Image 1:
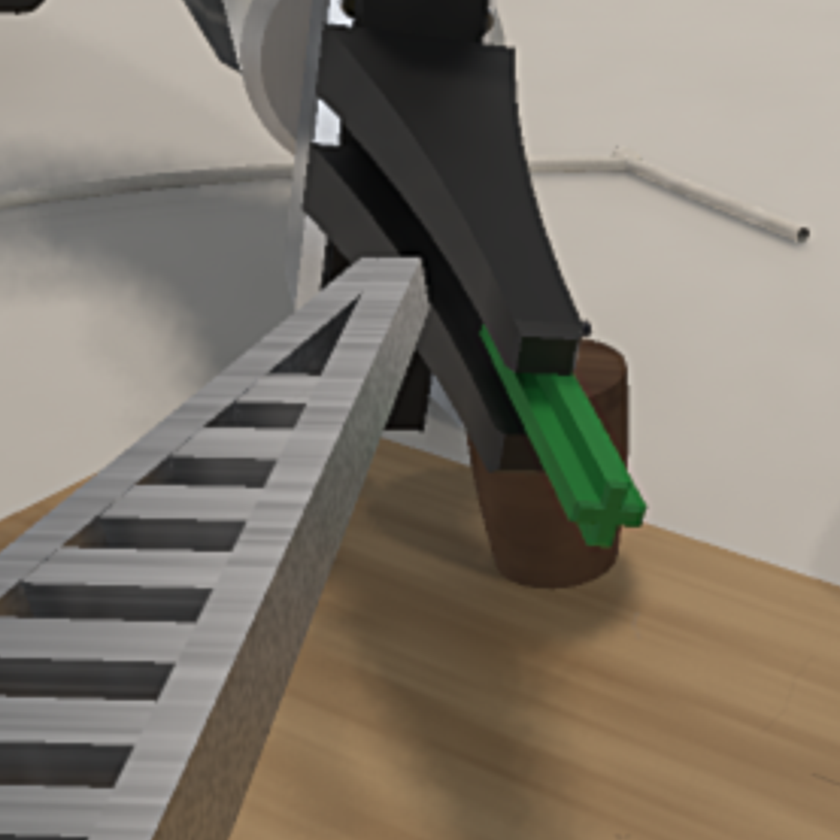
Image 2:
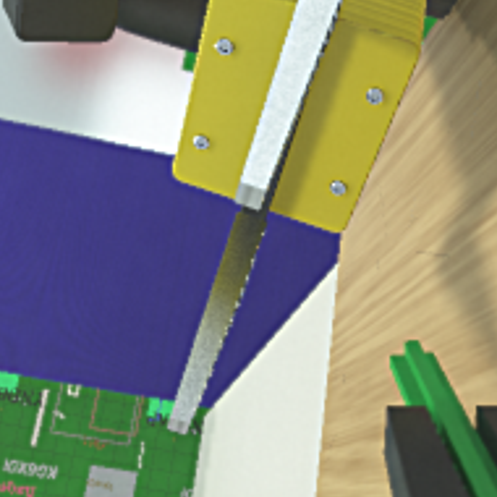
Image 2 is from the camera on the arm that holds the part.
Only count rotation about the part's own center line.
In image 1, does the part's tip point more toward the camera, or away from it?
toward

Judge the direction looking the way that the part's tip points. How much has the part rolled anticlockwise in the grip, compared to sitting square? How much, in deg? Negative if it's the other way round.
4.8
